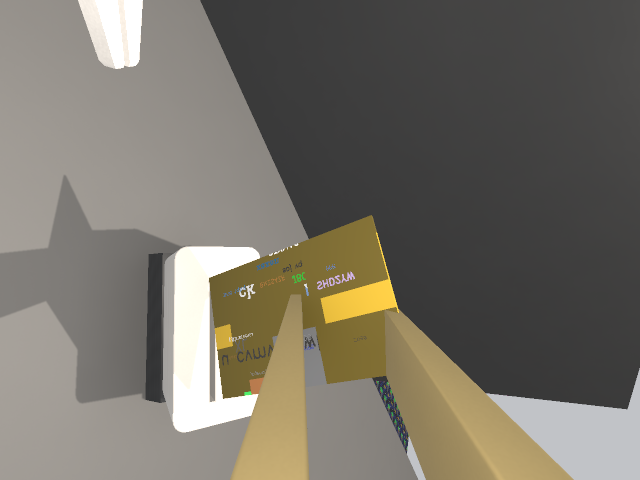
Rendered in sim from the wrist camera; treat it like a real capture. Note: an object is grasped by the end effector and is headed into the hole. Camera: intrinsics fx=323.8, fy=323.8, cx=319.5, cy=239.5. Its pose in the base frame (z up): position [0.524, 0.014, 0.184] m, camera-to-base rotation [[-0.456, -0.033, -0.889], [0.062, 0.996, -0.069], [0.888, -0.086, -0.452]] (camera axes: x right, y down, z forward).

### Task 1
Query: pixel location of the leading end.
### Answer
(215, 335)

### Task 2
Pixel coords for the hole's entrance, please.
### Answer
(212, 340)

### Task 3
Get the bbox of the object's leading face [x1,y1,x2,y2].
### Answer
[208, 280, 223, 395]

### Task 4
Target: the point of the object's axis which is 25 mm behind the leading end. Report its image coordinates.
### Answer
(257, 324)

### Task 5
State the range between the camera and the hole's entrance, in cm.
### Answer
16.8 cm

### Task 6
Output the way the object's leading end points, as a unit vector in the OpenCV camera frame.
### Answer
[-0.84, 0.32, 0.44]

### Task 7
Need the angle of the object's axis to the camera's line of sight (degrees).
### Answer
42

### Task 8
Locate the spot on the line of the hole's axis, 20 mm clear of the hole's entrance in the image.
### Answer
(223, 347)

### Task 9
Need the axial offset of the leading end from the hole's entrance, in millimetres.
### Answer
7

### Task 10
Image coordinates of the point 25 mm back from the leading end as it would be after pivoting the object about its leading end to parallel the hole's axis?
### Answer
(230, 343)

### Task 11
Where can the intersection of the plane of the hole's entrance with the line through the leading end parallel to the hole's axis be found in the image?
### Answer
(212, 333)

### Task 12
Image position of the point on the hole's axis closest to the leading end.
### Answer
(215, 342)

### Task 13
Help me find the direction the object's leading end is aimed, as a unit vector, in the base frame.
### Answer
[-0.02, 0.23, -0.97]

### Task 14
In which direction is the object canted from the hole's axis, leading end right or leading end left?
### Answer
Left

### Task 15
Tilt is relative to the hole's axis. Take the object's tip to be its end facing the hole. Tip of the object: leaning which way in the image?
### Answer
Left

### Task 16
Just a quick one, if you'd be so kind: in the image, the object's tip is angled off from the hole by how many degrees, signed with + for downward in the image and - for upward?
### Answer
+15°

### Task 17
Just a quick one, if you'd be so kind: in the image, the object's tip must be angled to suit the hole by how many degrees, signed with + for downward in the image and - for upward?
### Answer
-15°

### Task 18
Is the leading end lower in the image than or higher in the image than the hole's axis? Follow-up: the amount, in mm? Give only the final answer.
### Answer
3 mm higher

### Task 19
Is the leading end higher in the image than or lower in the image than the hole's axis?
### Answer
Higher

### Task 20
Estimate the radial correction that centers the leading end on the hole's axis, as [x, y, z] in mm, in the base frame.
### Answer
[0.2, 3.2, 0.0]
